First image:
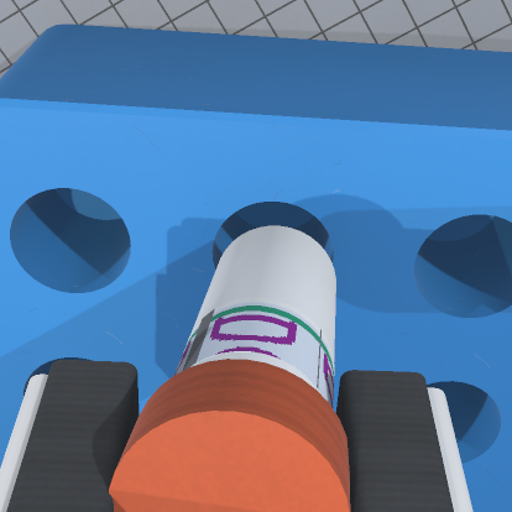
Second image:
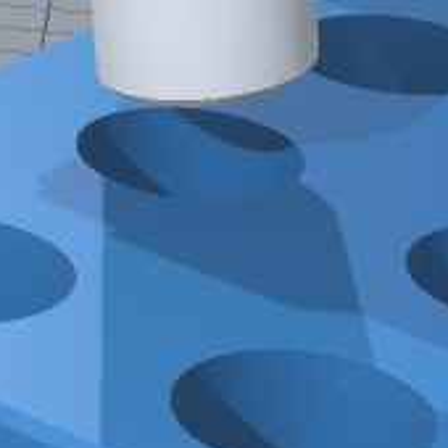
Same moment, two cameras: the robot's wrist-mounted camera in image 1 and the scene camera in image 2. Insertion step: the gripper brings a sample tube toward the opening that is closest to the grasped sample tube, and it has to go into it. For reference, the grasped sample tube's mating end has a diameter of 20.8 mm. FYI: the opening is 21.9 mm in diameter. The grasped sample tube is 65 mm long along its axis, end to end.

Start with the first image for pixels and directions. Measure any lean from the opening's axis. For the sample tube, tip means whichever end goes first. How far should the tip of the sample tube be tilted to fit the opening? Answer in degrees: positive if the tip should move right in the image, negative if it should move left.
-4°

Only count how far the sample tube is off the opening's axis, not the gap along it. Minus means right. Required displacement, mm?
0.8 mm

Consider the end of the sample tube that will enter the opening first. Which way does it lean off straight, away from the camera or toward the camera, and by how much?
Away from the camera, 10°
